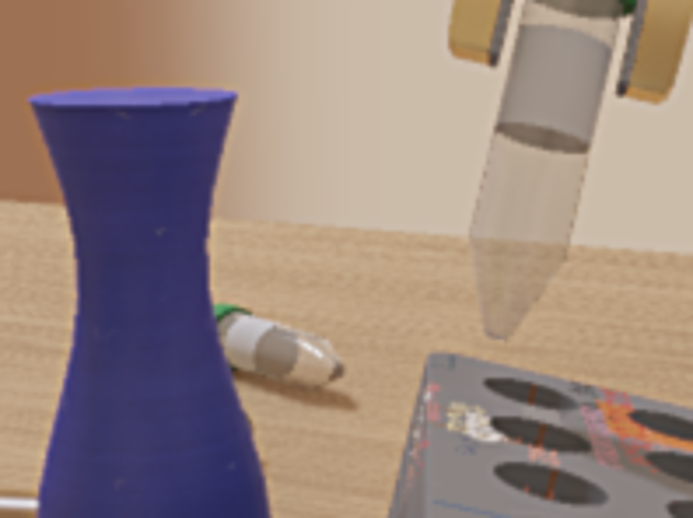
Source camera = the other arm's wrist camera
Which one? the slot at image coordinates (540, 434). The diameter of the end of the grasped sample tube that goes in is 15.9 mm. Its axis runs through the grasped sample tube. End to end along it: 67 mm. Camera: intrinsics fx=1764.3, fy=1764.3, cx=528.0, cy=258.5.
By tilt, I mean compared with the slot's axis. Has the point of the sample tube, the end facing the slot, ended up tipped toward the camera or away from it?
Toward the camera

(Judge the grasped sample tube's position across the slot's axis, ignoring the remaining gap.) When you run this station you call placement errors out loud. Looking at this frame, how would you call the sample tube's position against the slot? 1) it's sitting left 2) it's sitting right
1

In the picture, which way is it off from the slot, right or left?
left

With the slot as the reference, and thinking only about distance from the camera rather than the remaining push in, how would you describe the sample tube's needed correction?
Closer to the camera
